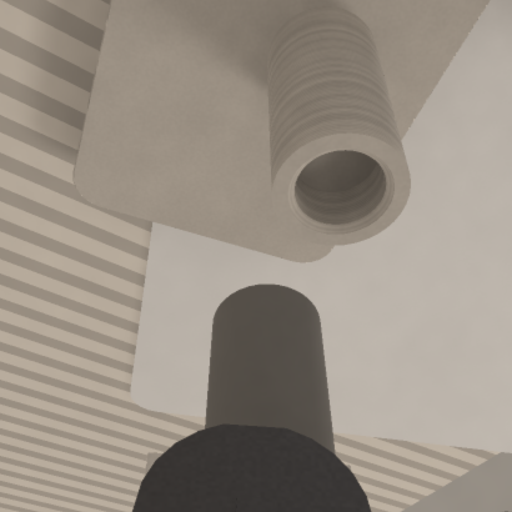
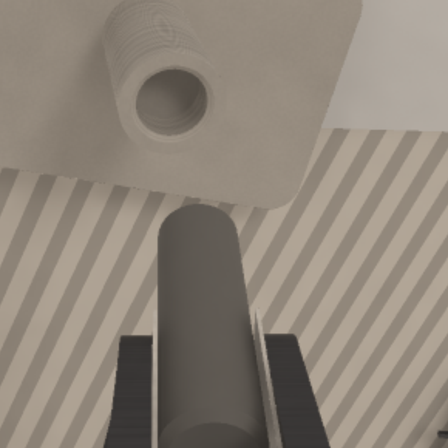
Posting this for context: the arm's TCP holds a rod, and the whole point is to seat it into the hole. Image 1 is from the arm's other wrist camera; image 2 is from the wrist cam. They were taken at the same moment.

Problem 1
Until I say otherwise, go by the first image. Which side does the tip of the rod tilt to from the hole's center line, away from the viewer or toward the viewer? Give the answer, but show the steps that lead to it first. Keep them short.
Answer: If it were straight, the rod would be seen about 48° from end-on
It's seen about 40° from end-on
Its back end leans 48 - 40 = 8° toward the viewer, so its tip points away from the viewer
Answer: Away
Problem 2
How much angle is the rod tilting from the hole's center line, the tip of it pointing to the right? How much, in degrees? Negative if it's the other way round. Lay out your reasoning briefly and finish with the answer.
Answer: Tip at (266, 320)
10 mm back along its center line: (267, 372)
If it were straight, that would be at (267, 379)
The difference has a component of 0.8 px to the right
At about 7.92 px/mm, that's 0.8 / 7.92 = 0.1 mm
Its back end leans asin(0.1 / 10) = 1° that way, so its tip points to the left
Answer: -1
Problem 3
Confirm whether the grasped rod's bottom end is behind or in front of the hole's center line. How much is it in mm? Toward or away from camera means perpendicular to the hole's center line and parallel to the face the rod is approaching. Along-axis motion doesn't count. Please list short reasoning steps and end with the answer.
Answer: The first image: tip at (266, 320), hole at (340, 193)
The second image: tip at (197, 233), hole at (172, 105)
Let g be the gap along the axis, d the offset away from the first image's camera, and s the offset to the right in the first image
s ≈ -12.7 mm
In the first image it looks 15.1 mm out along the axis: 0.62 g + 0.78 d + 0.07 s = 15.1
In the second image it looks -4.1 mm across the axis (right is positive): 1.0 d + 0.1 s = -4.1
Solving: g = 29.3 mm, d = -2.8 mm
Answer: In front, 2.8 mm
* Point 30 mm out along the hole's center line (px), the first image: (360, 329)
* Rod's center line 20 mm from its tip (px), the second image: (202, 303)
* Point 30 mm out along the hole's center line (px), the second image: (198, 172)
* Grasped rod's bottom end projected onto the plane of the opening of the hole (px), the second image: (173, 160)
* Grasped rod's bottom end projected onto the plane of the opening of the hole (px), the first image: (263, 187)
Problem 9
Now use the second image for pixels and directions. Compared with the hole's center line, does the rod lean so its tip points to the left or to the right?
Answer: Right
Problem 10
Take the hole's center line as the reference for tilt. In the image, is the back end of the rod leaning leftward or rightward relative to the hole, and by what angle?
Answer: Leftward, 8°
